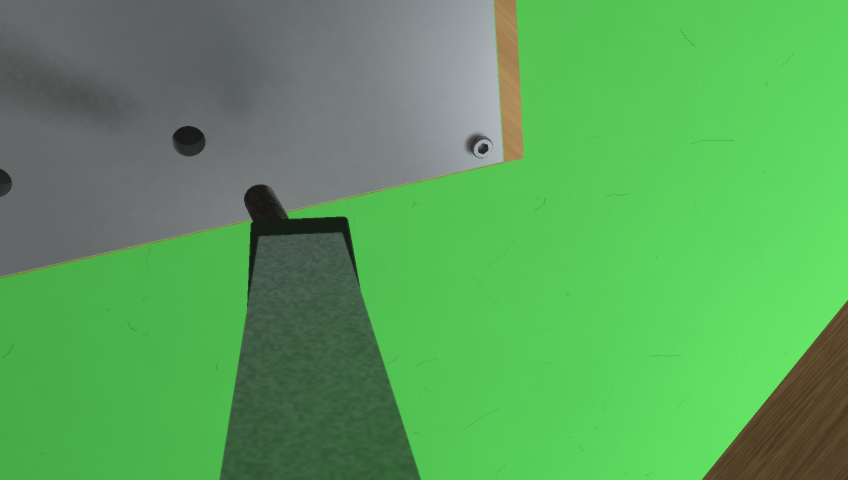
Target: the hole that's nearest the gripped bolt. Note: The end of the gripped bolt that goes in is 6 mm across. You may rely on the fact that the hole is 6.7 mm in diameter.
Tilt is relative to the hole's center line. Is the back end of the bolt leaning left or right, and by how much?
Right, 7°
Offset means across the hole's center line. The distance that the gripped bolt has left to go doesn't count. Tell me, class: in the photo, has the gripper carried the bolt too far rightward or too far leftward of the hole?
It has carried it too far rightward.
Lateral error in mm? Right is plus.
11.6 mm
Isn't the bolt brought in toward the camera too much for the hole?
No
